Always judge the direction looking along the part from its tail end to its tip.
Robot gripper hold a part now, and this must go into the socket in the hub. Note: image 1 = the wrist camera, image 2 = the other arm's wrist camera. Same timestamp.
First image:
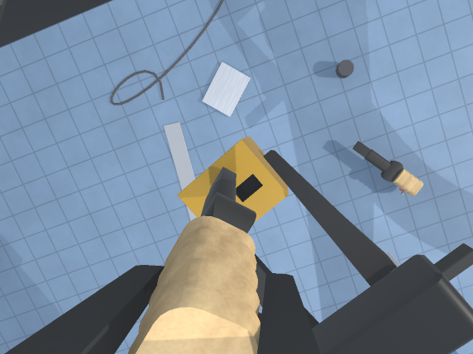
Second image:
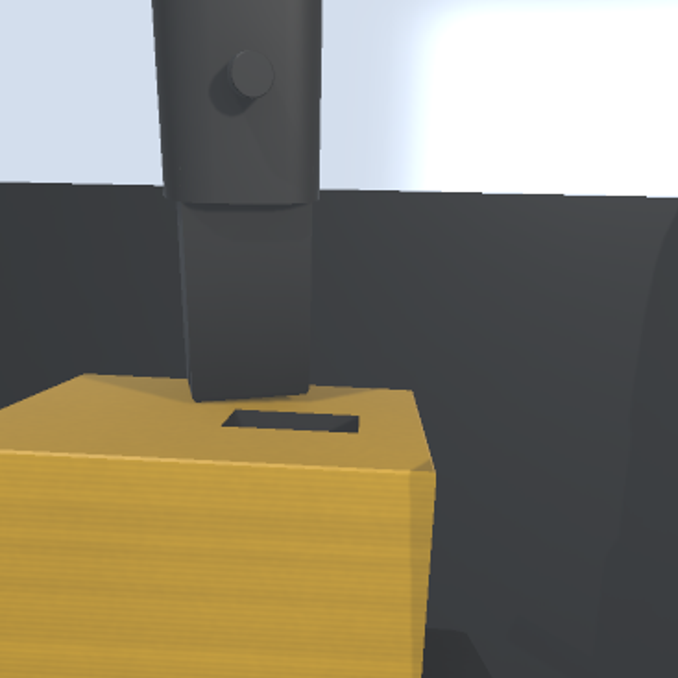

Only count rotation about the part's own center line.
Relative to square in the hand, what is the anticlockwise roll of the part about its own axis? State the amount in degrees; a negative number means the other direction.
-28
